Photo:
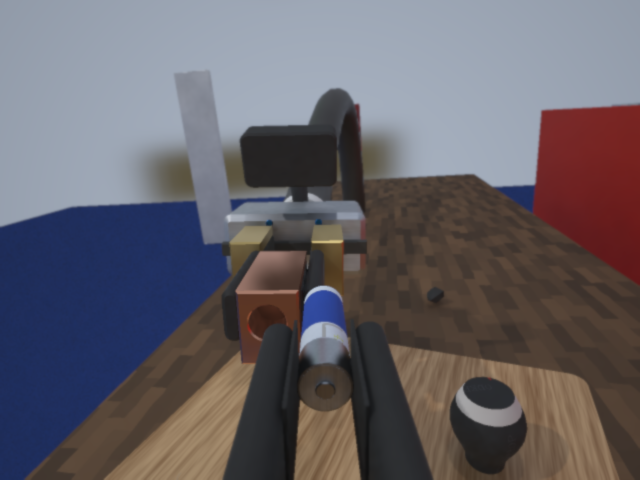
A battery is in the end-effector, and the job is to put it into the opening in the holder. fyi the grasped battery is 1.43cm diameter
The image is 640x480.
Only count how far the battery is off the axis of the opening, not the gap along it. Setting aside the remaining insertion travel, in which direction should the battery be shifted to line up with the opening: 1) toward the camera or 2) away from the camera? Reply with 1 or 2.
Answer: 2
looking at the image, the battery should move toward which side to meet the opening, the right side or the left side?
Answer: the left side
